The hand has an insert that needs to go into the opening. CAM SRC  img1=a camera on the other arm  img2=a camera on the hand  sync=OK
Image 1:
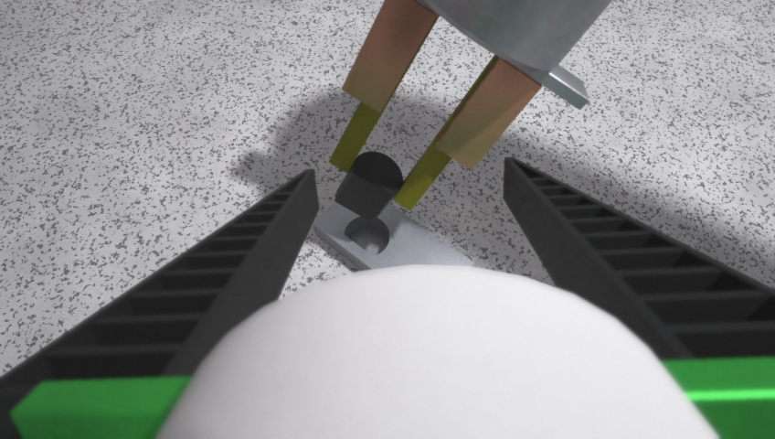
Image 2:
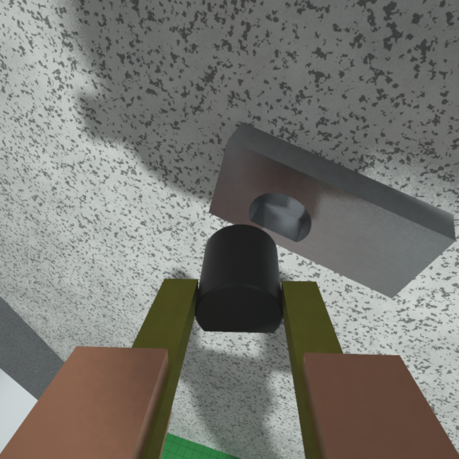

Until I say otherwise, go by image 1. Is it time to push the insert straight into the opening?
Not yet. Swing the insert's rear end 20.5 degrees to the left, pivoting on its leading end. Twist it 16.7 degrees clockwise, as seen from its rear end. Move the insert 5.2 mm to the right and 8.1 mm nearer to the camera. Then push it straight in.
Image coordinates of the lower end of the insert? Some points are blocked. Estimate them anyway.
(358, 202)
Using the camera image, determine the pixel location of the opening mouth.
(366, 235)
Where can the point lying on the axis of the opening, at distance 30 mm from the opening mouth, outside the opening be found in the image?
(366, 215)
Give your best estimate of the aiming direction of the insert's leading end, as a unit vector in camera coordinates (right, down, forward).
[-0.39, 0.43, 0.81]
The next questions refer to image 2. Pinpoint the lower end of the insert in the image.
(241, 253)
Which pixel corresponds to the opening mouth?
(279, 219)
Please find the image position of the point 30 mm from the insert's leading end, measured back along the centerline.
(239, 304)
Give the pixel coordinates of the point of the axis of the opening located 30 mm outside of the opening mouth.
(260, 261)
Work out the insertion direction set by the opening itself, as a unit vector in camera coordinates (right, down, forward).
[0.37, -0.63, 0.68]
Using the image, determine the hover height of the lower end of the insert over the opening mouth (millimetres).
32.7 mm
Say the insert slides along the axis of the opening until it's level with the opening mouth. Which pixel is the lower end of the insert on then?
(263, 208)
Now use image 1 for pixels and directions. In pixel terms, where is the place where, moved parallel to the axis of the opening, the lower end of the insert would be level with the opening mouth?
(359, 225)
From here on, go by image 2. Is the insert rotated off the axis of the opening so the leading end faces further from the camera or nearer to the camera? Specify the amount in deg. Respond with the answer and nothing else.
Further, 13.1 degrees
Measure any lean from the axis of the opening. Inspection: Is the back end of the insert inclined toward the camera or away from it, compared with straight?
The back end is inclined 13.1° toward the camera.
